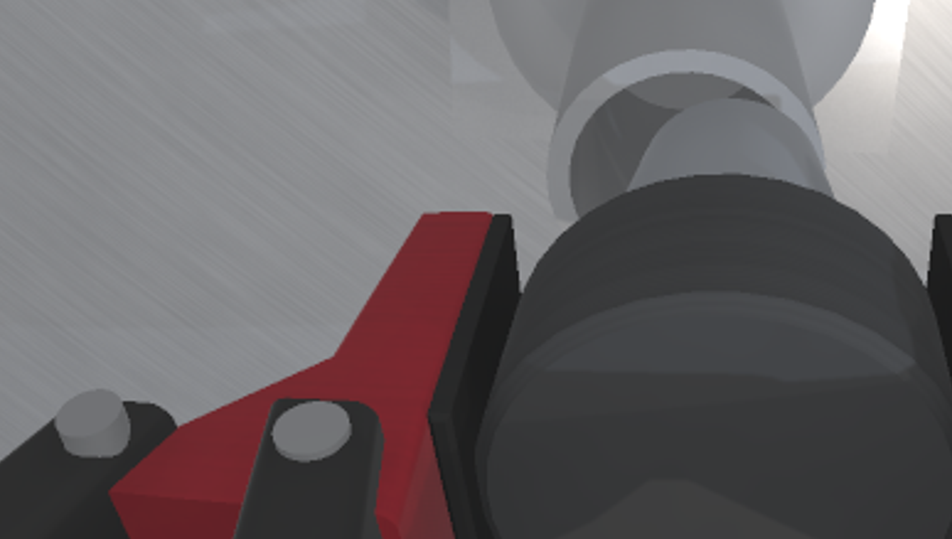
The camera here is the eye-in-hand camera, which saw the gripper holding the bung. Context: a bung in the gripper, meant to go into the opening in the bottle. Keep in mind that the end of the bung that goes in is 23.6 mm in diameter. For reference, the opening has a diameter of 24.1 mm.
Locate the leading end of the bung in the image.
(731, 181)

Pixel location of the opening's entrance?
(686, 181)

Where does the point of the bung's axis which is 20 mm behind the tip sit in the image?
(727, 290)

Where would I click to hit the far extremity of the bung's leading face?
(734, 258)

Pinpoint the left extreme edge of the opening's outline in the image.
(569, 187)

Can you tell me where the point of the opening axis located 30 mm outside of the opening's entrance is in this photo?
(689, 357)

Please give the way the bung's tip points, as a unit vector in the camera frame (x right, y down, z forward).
[0.02, -0.49, 0.87]

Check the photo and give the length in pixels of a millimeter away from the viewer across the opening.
8.6

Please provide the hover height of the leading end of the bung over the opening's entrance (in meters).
0.0019

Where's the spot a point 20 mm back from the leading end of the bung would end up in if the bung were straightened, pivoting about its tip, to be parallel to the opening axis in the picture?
(741, 291)

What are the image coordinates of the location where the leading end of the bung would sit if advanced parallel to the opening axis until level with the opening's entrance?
(730, 173)

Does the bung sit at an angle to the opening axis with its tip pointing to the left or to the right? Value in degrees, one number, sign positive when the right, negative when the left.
3

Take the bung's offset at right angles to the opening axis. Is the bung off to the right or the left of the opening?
It's off to the right.

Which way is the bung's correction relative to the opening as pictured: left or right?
Left
